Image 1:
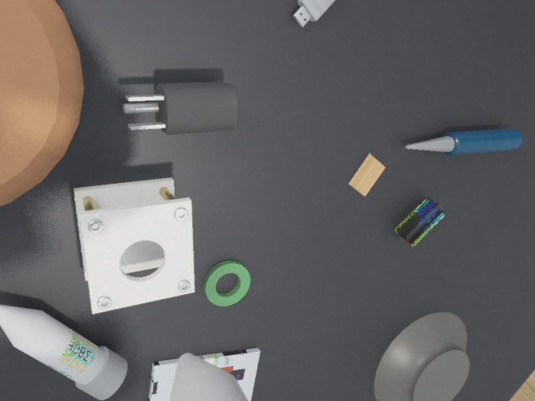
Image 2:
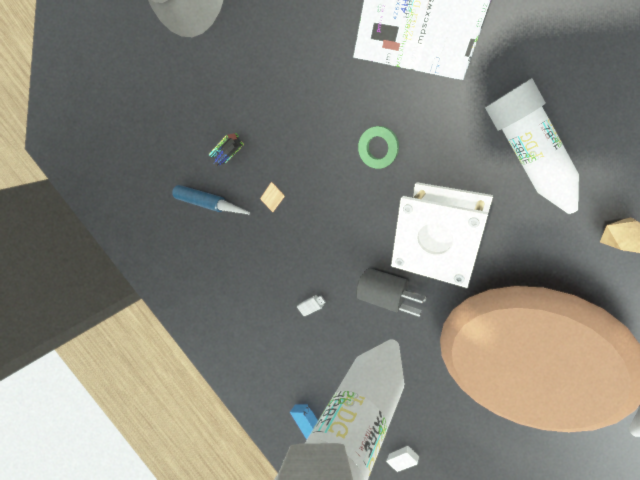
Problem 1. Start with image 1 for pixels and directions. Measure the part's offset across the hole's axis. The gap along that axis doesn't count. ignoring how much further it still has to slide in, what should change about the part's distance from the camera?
make it farther
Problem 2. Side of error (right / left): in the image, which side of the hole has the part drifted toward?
Left
